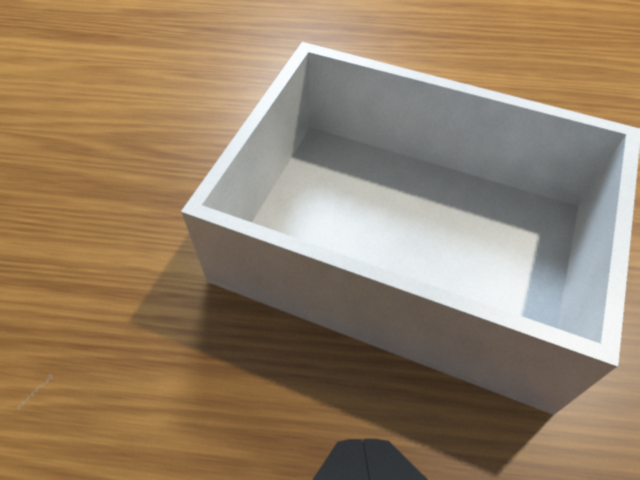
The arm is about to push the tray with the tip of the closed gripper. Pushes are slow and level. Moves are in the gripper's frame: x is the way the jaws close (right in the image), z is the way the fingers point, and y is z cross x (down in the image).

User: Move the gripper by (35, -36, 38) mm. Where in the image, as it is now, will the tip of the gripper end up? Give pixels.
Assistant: (471, 253)

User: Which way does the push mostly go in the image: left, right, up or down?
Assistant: up

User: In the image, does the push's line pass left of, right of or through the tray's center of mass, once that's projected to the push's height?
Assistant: Right of it

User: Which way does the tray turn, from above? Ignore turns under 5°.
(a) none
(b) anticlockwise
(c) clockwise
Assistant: b
